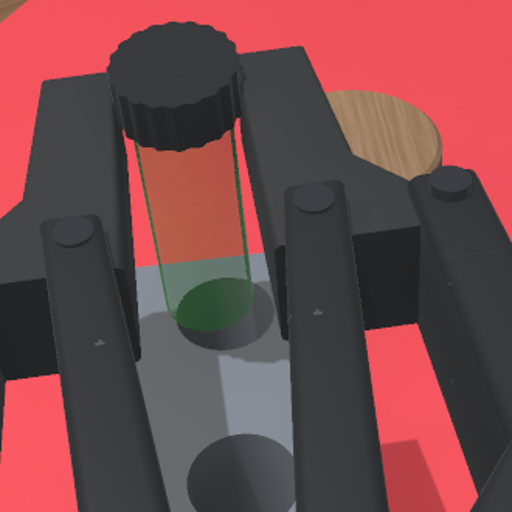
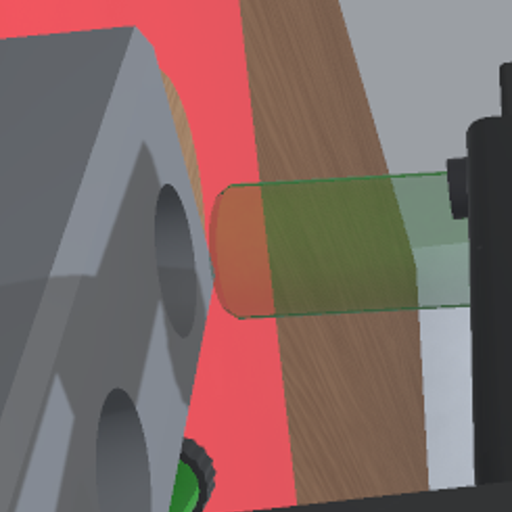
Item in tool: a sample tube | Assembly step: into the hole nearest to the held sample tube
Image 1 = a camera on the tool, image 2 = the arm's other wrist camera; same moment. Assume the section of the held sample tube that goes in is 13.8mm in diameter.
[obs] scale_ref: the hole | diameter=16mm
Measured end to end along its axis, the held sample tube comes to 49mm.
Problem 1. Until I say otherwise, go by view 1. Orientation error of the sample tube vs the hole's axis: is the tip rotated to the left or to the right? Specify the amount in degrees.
1° right

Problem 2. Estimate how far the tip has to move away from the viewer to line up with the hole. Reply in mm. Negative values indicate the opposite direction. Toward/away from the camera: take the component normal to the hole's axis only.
2

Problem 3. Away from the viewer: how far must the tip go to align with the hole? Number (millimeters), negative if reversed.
2

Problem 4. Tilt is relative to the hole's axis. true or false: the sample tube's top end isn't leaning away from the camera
true

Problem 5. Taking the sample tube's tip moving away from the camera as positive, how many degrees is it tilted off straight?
6°
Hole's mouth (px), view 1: [225, 312]
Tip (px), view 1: [209, 299]
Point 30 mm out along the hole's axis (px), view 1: [207, 170]
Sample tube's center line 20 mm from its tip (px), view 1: [196, 213]
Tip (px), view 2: [228, 252]
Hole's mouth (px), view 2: [176, 260]
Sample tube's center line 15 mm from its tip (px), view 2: [374, 243]
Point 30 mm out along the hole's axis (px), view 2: [466, 230]
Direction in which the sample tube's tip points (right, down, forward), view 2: [-1.00, 0.06, 0.04]
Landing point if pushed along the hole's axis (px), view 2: [168, 258]
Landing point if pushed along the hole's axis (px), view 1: [213, 325]

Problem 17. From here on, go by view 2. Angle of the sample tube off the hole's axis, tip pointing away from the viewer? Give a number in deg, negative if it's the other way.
5
